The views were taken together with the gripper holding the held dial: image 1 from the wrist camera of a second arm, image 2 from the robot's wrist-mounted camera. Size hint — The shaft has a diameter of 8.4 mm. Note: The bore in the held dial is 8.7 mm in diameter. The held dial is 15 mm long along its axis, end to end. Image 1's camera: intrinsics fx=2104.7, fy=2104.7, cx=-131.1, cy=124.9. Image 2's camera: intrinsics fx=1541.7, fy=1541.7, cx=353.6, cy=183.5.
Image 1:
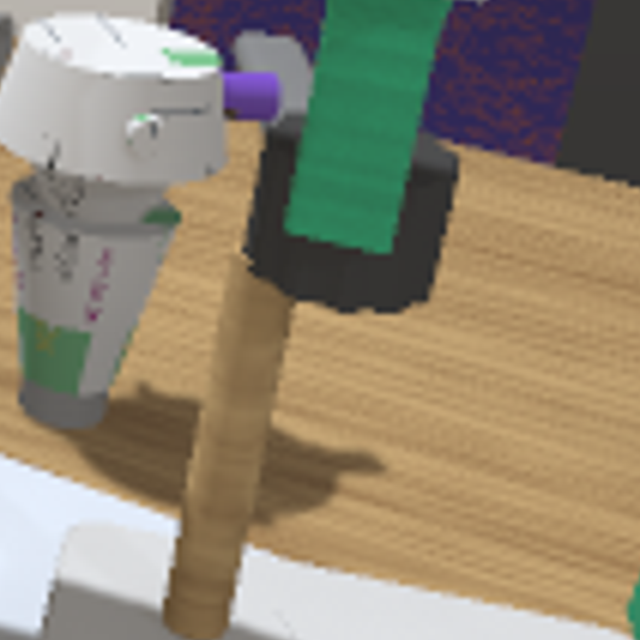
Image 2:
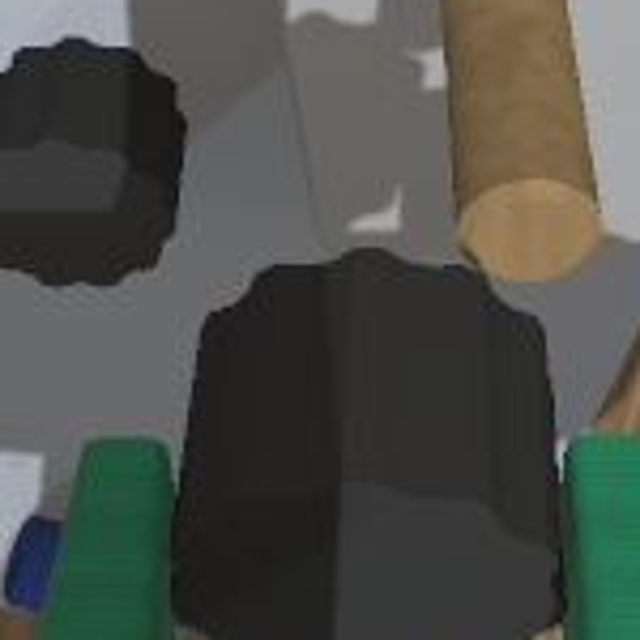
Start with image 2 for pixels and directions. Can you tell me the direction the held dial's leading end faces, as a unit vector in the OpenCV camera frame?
[0.04, -0.70, 0.71]
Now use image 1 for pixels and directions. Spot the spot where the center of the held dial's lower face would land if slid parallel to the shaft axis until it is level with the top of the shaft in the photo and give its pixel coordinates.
(332, 291)
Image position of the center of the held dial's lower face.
(336, 270)
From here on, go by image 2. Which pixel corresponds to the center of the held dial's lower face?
(373, 370)
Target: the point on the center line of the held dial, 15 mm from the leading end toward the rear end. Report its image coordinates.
(364, 594)
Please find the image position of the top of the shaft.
(530, 241)
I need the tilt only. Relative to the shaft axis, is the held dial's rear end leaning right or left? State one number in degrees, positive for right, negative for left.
-2.5
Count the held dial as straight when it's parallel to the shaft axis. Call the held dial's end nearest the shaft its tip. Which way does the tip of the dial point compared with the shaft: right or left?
Right
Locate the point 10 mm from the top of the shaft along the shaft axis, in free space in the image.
(546, 380)
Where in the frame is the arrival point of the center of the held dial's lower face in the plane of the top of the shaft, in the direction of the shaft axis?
(373, 336)
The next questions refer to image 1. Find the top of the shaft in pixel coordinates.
(269, 247)
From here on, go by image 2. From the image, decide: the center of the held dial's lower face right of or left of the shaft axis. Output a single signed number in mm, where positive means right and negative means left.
-9.6
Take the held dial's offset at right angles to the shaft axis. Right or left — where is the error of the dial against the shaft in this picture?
Left
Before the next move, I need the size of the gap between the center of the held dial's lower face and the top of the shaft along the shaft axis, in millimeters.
2.6 mm
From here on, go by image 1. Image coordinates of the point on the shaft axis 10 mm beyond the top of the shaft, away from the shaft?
(285, 168)
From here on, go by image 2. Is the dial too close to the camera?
No.
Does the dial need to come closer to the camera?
Yes.
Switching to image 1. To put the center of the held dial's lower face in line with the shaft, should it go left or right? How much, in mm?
left, 7.9 mm
